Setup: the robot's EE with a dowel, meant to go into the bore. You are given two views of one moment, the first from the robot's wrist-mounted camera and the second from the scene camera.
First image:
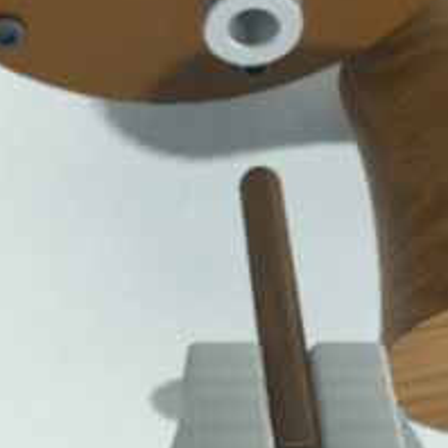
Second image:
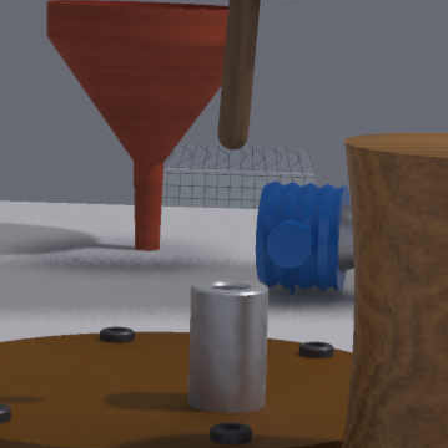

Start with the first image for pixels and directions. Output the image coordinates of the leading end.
(258, 171)
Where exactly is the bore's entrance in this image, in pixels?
(252, 29)
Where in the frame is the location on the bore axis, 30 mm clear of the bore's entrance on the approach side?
(262, 198)
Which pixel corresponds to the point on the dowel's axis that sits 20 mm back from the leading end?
(276, 303)
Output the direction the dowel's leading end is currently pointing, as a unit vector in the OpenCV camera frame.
[0.00, -0.79, 0.61]
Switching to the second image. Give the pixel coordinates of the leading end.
(231, 149)
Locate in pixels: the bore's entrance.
(229, 286)
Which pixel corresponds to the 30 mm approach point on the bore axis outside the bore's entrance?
(234, 112)
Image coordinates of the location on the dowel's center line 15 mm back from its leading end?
(239, 60)
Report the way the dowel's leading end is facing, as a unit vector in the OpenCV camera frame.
[-0.10, 0.98, 0.19]
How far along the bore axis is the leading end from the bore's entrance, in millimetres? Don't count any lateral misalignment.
24 mm
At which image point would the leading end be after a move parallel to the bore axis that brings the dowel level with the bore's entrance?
(227, 288)
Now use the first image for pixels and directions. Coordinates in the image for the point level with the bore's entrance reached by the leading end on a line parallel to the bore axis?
(250, 41)
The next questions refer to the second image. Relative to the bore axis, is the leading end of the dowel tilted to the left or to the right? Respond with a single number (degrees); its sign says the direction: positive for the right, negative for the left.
-3
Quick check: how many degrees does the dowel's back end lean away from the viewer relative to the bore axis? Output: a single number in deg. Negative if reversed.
0
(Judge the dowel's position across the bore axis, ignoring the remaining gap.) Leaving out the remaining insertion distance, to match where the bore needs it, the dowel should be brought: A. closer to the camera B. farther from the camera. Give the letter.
B
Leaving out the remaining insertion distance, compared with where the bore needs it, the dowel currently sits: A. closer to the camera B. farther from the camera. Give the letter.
A
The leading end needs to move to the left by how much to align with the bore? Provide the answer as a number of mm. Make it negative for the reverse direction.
0
